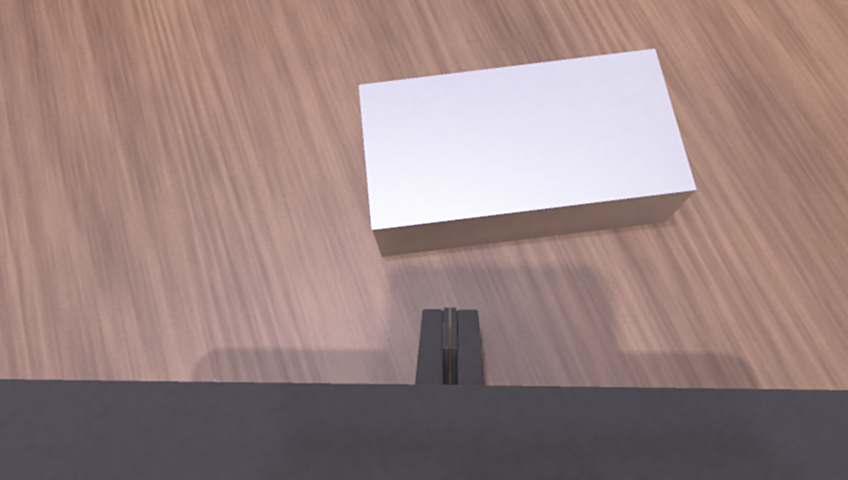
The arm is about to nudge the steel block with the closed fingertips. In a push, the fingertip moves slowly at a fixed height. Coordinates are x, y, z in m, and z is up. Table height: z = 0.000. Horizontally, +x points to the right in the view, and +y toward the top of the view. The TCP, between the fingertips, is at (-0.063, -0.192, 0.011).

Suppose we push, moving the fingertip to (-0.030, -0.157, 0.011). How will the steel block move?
It slides, and turns counterclockwise by about 20° (seen from above).

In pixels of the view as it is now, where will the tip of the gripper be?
(585, 185)
